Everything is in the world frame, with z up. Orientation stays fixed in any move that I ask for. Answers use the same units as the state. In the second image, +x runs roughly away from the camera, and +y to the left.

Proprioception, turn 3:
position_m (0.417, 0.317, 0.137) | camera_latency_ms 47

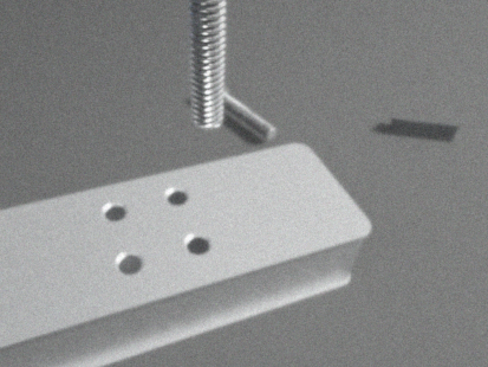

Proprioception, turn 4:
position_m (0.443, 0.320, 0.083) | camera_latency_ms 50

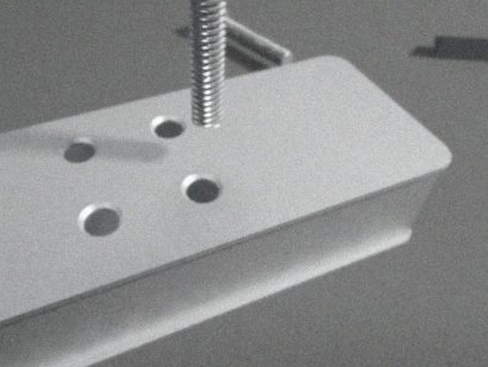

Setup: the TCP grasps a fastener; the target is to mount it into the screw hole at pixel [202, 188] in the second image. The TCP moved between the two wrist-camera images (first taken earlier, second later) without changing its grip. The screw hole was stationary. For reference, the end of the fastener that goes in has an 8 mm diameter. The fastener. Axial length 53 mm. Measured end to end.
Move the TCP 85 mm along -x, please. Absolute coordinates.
(0.358, 0.320, 0.083)
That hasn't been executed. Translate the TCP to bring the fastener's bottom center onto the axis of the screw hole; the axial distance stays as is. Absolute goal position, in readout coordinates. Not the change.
(0.431, 0.320, 0.083)
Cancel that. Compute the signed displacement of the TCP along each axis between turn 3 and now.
(0.026, 0.003, -0.054)
